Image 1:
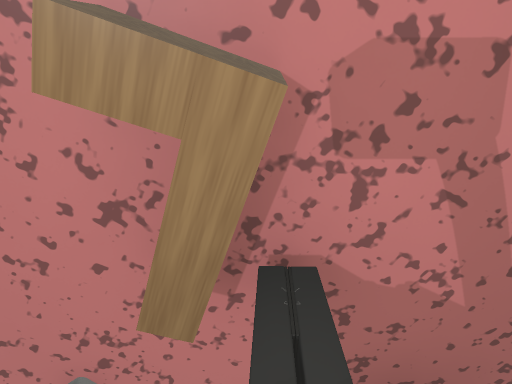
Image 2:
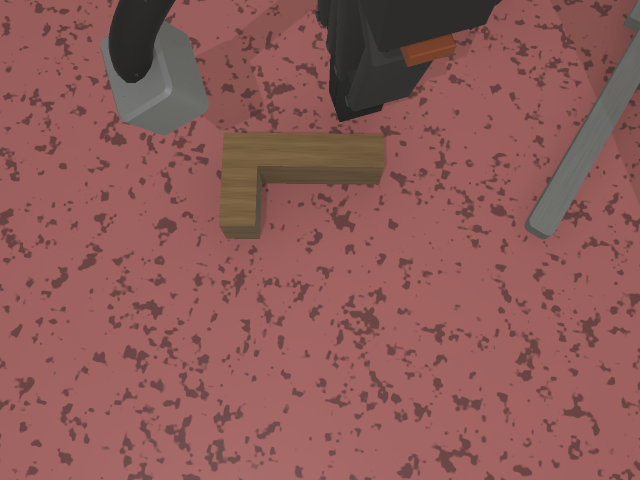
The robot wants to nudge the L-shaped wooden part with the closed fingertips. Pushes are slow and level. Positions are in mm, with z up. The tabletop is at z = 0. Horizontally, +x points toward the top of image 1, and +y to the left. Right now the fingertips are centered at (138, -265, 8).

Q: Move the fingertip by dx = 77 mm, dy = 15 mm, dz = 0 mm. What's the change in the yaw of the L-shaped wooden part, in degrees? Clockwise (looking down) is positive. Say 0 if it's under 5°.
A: -20
